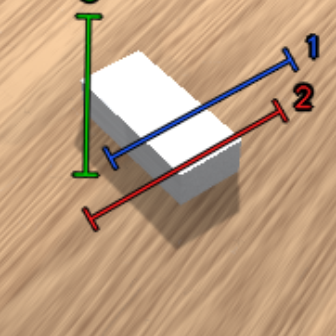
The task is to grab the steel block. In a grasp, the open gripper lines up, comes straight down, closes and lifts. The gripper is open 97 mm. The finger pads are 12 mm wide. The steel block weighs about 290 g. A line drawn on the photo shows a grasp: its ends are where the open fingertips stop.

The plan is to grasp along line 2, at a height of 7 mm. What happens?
It's held firmly, and lifts cleanly.
